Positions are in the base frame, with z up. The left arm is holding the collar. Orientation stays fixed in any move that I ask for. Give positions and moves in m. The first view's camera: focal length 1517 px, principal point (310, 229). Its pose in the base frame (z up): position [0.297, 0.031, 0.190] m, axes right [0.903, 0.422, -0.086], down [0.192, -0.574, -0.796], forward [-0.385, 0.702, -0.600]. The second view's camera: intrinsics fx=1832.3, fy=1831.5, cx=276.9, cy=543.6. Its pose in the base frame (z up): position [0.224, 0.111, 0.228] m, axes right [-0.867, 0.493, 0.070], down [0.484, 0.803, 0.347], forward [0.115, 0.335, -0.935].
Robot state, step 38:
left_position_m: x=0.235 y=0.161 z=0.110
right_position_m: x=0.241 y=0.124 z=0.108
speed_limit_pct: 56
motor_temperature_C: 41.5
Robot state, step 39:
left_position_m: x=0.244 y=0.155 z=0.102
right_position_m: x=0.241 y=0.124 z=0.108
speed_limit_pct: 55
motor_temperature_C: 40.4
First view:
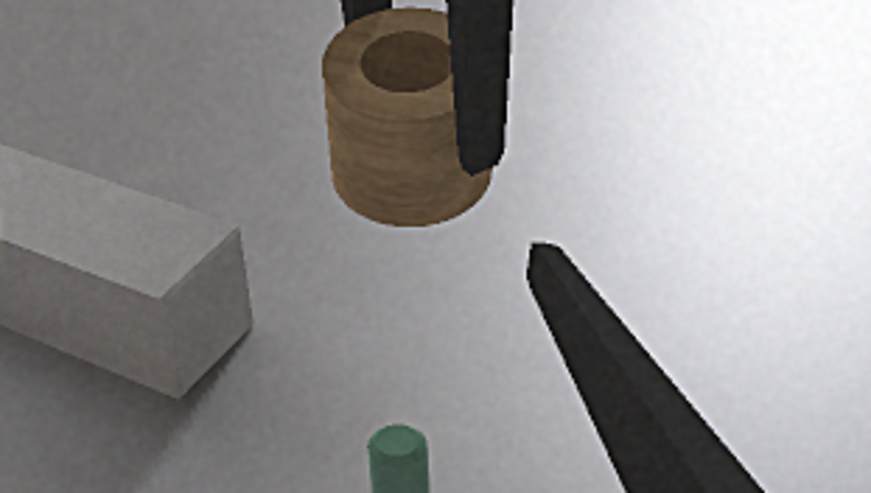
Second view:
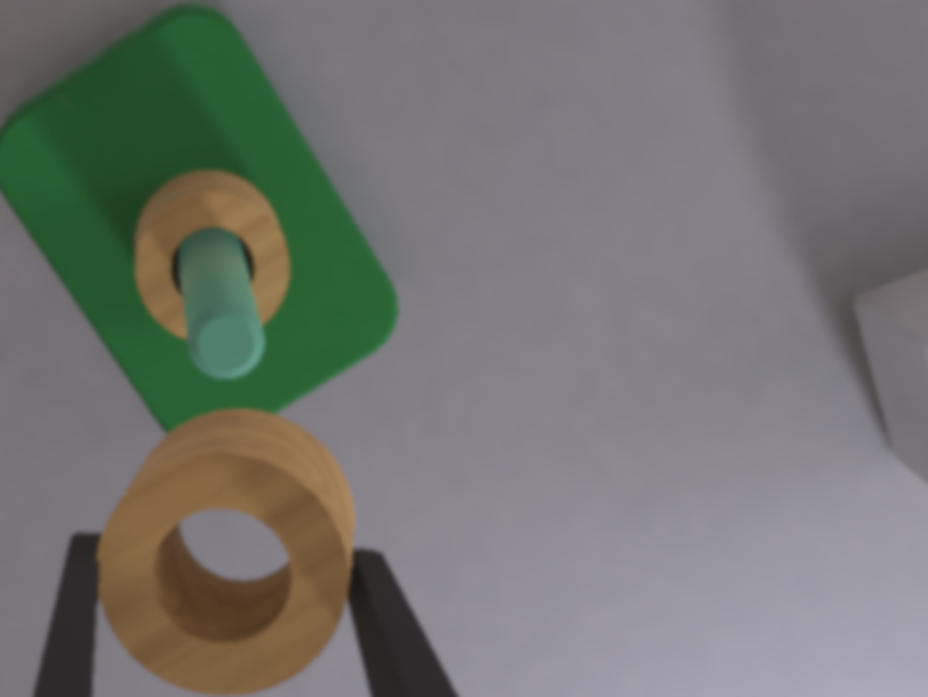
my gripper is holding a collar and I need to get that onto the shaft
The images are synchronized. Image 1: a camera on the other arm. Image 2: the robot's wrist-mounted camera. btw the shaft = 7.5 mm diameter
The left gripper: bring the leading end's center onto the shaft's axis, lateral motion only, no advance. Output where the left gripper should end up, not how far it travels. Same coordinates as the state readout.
x=0.241 y=0.152 z=0.102
